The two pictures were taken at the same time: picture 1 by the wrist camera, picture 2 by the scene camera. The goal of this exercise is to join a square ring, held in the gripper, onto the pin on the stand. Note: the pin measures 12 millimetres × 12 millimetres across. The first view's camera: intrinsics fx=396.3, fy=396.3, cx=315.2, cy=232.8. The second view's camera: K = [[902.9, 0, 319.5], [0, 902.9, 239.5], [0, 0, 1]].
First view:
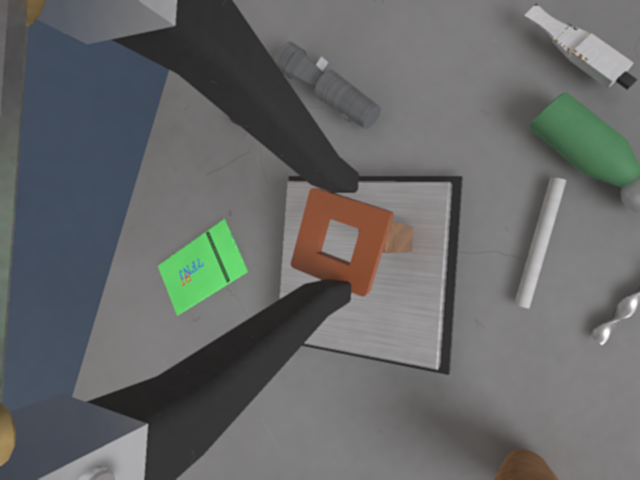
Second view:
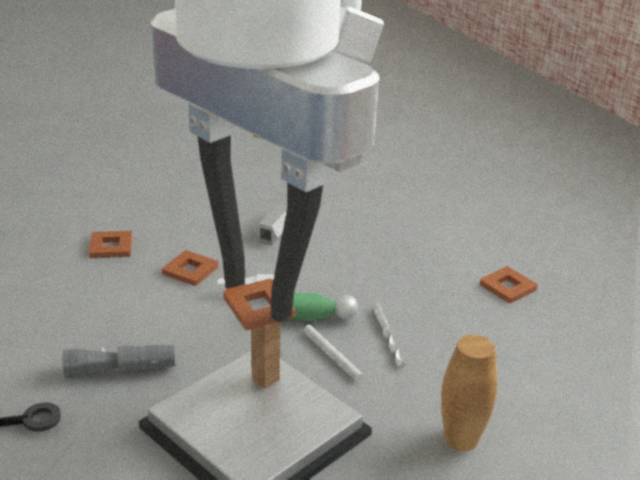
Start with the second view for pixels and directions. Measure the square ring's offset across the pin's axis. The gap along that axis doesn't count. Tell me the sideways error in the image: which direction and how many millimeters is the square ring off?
Left, 4.2 mm
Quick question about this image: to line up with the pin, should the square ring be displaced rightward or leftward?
It should be displaced rightward.
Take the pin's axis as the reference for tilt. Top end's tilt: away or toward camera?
toward
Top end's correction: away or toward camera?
away
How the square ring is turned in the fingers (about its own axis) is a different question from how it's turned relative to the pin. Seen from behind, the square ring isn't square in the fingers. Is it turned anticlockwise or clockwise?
clockwise
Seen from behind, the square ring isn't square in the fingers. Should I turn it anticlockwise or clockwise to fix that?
anticlockwise
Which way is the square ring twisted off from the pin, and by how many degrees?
Clockwise, 15°
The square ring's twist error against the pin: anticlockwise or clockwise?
The twist error is clockwise.
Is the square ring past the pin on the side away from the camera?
No
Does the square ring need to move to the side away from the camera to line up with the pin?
Yes
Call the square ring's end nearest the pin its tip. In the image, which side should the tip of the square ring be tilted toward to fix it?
Right
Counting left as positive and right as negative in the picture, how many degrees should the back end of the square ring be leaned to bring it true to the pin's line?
4°
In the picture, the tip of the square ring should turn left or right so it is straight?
right
